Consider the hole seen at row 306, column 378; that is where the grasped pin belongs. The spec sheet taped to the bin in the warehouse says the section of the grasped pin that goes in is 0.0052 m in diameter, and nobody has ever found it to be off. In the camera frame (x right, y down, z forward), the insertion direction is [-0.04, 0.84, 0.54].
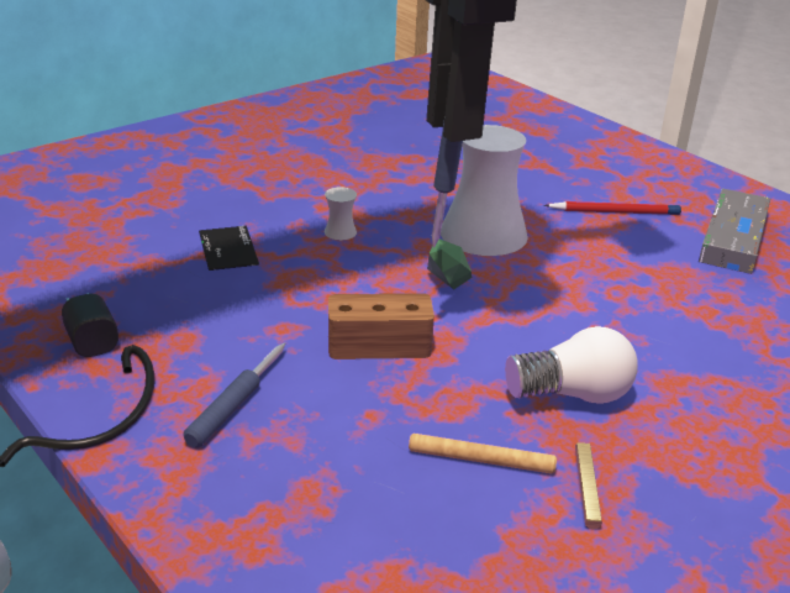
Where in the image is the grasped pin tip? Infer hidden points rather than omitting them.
(433, 247)

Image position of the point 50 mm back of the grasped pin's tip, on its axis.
(446, 173)

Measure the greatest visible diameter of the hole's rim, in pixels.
13 px

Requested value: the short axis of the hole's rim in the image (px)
7 px

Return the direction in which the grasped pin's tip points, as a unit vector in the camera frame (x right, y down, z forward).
[-0.13, 0.86, 0.50]

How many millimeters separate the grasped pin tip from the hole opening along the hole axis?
35 mm

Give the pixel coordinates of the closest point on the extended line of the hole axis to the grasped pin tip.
(380, 258)

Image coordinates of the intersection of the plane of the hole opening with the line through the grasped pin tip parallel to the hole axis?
(430, 295)

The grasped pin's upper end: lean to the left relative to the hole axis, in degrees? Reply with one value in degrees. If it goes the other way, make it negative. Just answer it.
-5

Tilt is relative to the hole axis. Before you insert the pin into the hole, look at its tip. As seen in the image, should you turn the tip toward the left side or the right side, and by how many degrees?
The right side, 5 degrees

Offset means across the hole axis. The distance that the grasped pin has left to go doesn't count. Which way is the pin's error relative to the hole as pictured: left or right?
Right

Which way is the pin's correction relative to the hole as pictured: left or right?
Left

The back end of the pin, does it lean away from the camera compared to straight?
Yes

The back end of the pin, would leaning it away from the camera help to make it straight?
No

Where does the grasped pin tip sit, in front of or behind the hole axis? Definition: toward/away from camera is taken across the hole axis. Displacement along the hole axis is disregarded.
Behind
